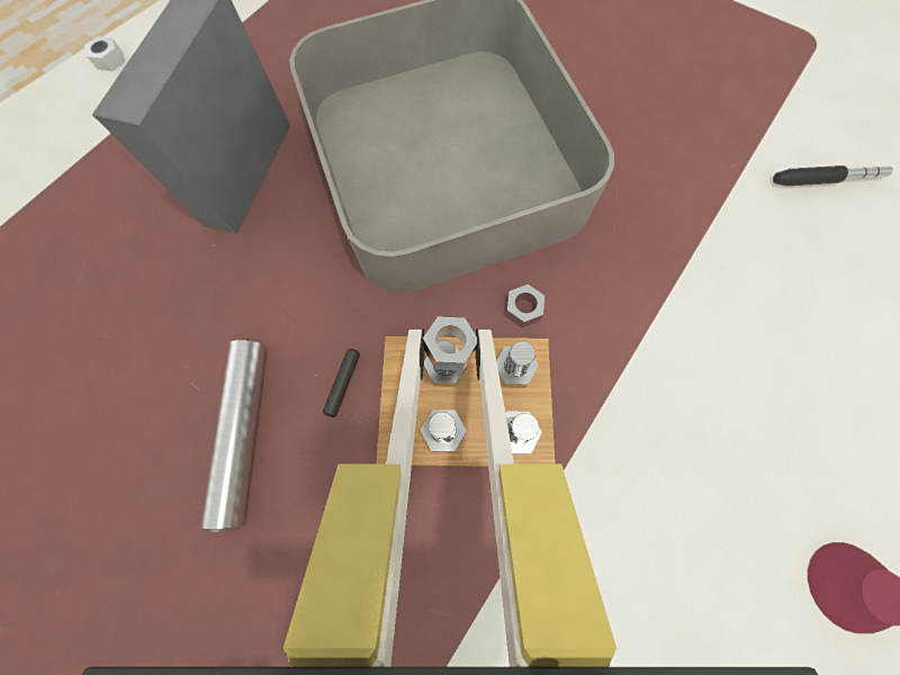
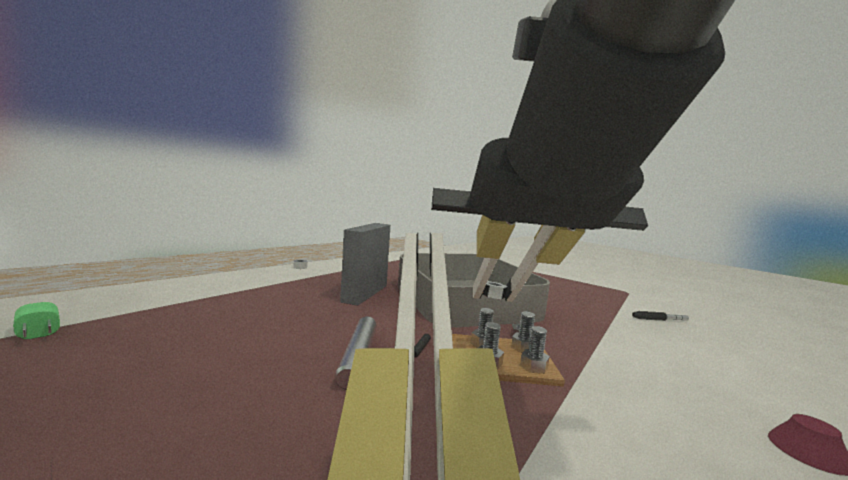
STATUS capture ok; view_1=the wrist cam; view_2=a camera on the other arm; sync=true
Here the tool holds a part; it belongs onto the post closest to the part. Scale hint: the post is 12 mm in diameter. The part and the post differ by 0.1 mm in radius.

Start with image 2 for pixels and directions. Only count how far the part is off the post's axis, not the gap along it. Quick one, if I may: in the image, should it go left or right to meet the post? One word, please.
left
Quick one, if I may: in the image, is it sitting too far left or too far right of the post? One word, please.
right
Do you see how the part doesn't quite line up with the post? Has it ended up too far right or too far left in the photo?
It's ended up too far right.
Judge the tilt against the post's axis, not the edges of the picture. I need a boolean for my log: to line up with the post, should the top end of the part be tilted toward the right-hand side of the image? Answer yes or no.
no
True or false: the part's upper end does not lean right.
false
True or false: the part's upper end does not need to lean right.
true
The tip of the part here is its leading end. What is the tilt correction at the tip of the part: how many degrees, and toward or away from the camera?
5° away from the camera
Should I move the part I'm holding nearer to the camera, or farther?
I should move it farther.
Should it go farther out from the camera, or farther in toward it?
Farther out from the camera, 2 mm.
